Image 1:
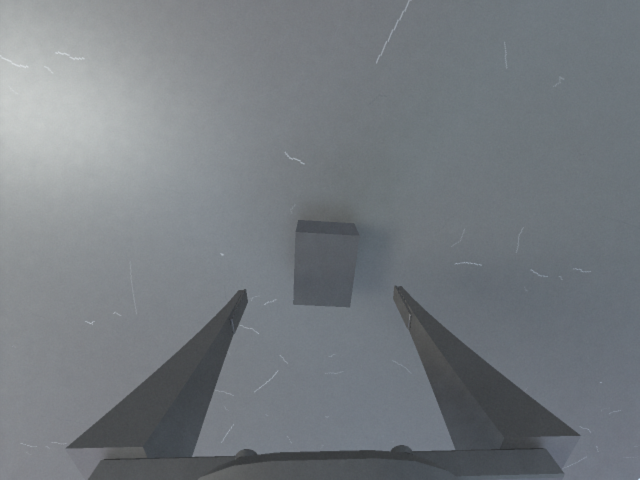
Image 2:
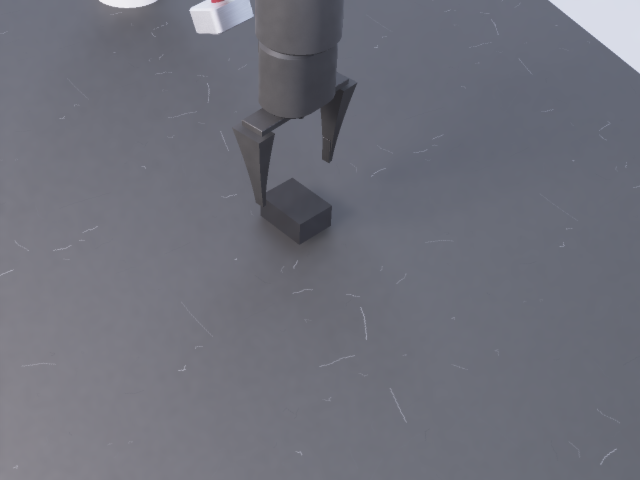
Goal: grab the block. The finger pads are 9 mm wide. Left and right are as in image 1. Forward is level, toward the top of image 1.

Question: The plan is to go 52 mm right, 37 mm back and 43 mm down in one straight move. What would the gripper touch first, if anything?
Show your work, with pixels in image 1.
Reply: Path of the gripper's tip: (320, 293) to (384, 301)
Height above the table: 50 mm to 7 mm
After 44 mm, a finger hits the block at (301, 304).
Answer: The block
